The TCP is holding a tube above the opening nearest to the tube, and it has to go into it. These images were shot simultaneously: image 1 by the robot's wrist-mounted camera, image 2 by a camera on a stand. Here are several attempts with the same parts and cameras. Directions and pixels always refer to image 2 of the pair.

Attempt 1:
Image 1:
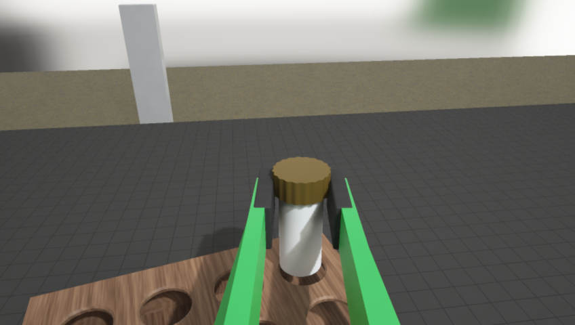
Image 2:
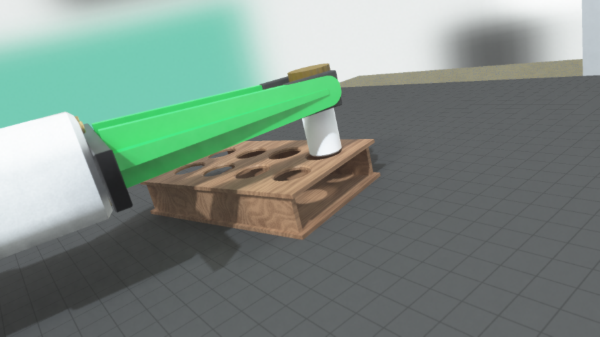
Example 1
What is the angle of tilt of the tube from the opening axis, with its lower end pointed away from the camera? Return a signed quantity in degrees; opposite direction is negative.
0

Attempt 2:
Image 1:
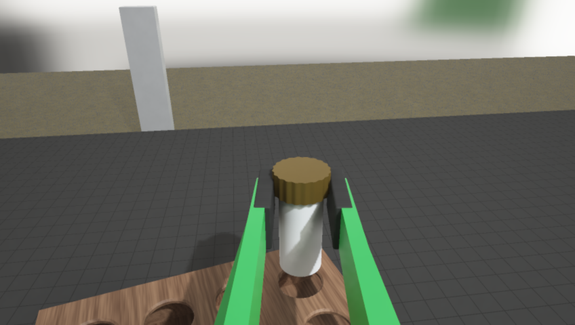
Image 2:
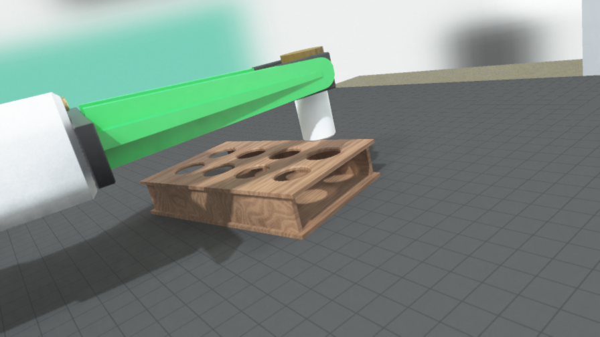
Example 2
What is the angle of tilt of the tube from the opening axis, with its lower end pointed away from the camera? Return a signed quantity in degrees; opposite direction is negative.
0

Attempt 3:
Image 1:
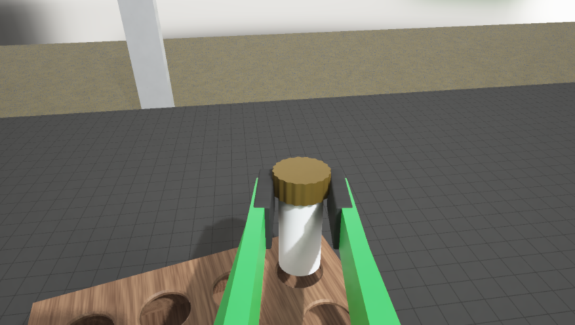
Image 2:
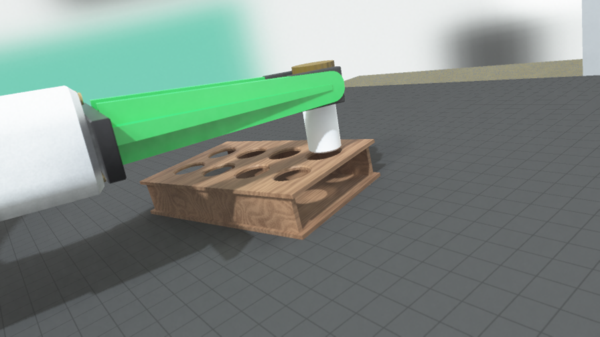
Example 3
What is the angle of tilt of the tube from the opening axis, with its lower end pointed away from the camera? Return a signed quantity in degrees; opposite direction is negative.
-1
